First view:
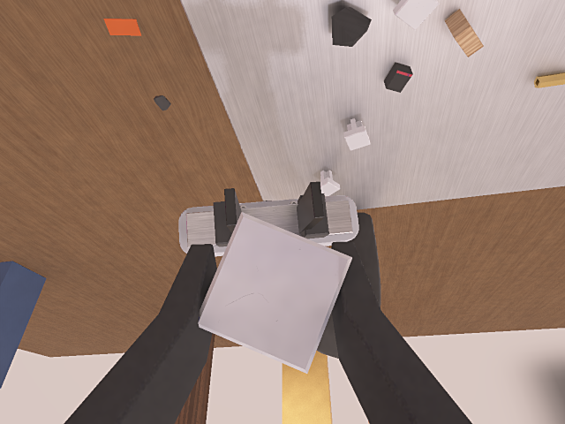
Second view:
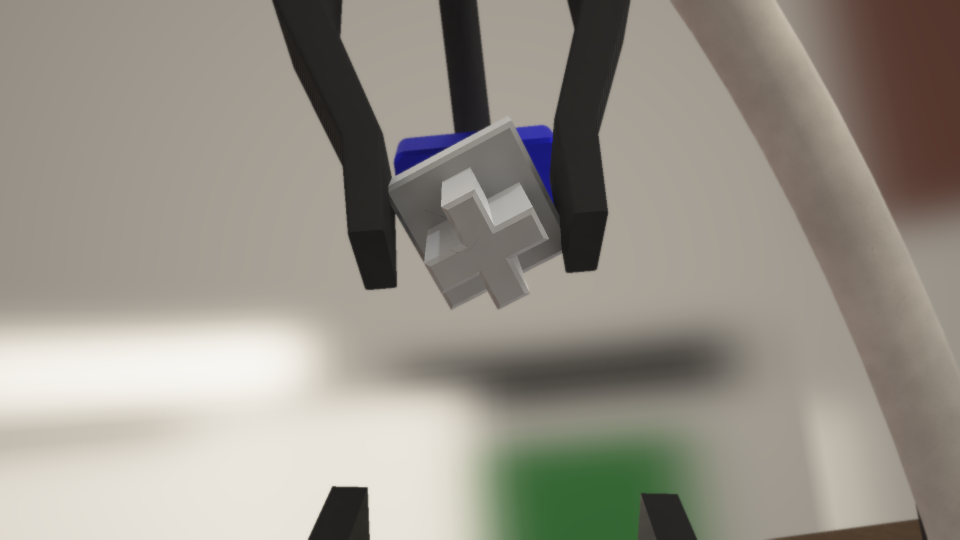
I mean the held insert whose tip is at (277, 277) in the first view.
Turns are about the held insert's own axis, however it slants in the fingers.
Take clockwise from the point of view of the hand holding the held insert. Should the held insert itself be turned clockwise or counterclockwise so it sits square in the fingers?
Counterclockwise
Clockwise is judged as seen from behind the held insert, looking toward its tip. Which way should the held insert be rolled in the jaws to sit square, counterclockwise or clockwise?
Counterclockwise
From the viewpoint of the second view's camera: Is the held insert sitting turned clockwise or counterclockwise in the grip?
Counterclockwise
